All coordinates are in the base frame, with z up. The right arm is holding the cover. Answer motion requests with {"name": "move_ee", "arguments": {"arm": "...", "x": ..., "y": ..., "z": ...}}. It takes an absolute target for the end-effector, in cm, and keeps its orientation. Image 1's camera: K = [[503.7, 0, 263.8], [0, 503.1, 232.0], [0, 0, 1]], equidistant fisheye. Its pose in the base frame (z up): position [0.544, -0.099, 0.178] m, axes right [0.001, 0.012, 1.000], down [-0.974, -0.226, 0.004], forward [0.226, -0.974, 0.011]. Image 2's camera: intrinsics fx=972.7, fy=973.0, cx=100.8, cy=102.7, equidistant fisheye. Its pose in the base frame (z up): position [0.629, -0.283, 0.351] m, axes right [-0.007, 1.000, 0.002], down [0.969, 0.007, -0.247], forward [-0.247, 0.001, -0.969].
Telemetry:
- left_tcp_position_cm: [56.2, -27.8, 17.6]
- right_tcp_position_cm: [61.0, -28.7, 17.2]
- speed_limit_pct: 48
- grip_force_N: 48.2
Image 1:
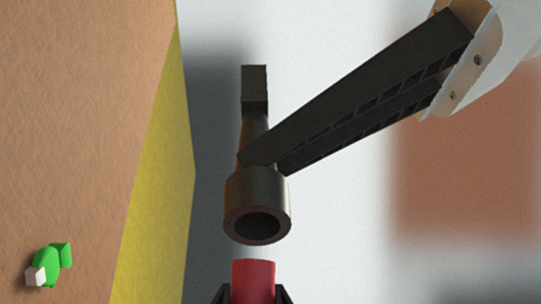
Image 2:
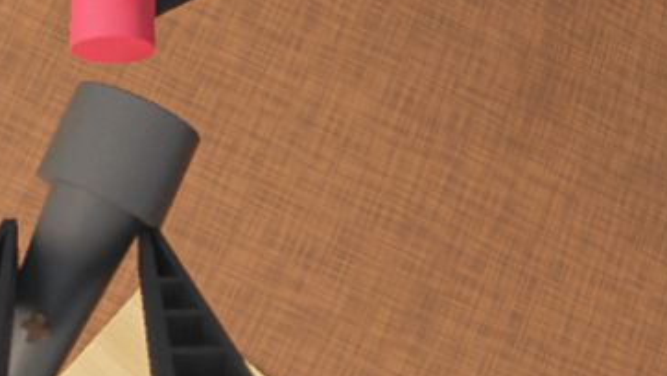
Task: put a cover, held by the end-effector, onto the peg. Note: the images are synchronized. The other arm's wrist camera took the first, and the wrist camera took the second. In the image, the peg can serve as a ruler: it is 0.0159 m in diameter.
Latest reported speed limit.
48%
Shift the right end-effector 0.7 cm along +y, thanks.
{"name": "move_ee", "arguments": {"arm": "right", "x": 61.0, "y": -28.0, "z": 17.2}}
